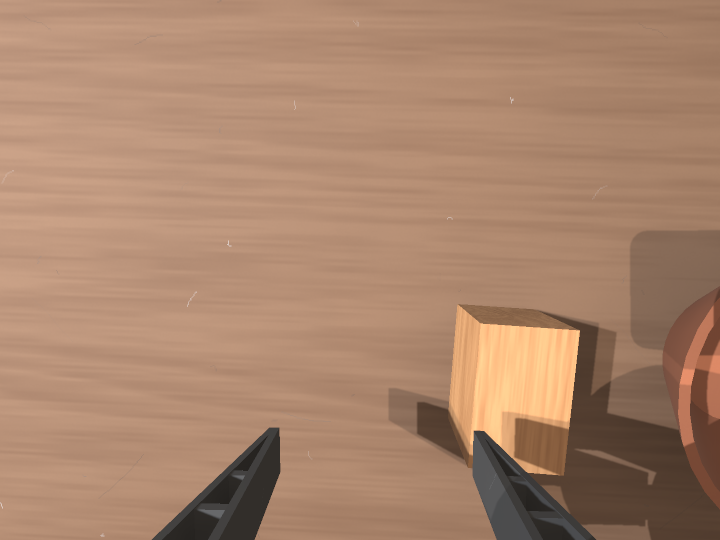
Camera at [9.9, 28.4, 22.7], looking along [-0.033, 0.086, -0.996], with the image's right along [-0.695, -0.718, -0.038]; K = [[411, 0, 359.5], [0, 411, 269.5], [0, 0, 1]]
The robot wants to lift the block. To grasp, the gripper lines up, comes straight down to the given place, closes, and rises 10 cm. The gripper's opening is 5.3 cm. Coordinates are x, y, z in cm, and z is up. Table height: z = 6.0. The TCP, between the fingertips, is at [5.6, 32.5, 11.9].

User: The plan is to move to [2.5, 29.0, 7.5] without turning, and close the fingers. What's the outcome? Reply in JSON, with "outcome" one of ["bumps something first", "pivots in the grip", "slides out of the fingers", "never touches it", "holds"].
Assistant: {"outcome": "holds"}

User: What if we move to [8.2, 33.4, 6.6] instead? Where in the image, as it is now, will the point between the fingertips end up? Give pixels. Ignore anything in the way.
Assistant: [316, 351]

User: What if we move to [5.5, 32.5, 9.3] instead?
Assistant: [377, 412]

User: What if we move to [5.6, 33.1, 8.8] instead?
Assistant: [364, 414]

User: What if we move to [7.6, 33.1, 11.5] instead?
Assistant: [311, 409]
